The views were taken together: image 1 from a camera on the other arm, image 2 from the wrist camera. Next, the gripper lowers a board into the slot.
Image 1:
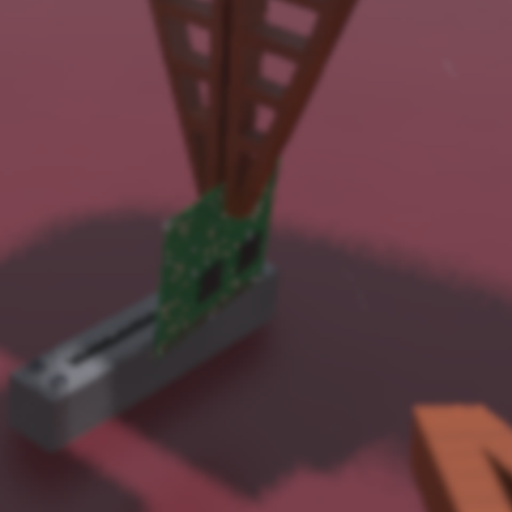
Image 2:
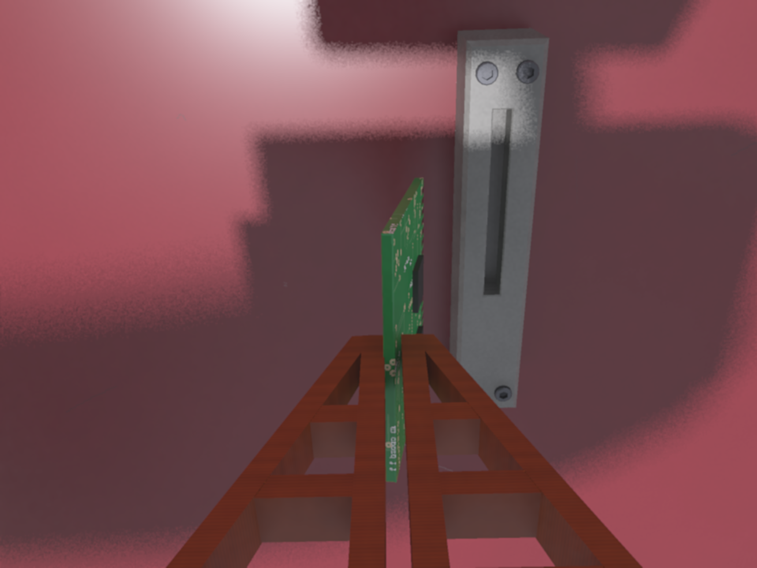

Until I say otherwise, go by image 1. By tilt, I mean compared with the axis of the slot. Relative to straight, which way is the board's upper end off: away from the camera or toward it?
Its upper end is off toward the camera.
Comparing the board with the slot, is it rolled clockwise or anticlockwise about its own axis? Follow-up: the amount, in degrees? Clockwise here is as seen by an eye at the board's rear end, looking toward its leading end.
0°
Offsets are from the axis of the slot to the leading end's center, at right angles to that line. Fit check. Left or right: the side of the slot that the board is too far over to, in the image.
Right
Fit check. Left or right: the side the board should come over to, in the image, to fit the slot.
Left
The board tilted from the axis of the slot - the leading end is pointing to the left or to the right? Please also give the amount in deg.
left, 1°
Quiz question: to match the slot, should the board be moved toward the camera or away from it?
Away from it
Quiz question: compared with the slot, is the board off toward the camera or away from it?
Toward it
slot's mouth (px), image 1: [127, 330]
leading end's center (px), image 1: [208, 317]
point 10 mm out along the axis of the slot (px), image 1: [130, 296]
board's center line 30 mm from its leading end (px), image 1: [221, 223]
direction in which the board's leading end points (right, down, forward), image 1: [-0.02, 0.71, 0.71]
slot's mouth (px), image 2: [496, 209]
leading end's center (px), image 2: [419, 272]
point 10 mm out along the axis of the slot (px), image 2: [505, 229]
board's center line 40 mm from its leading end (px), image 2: [390, 361]
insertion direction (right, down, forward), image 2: [0.01, -0.47, 0.88]
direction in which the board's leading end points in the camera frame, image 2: [0.16, -0.33, 0.93]
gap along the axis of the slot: 7 mm
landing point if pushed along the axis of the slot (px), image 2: [417, 256]
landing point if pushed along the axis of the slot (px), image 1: [205, 342]
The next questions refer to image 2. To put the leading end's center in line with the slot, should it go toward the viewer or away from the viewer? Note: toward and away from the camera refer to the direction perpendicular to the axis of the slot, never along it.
toward
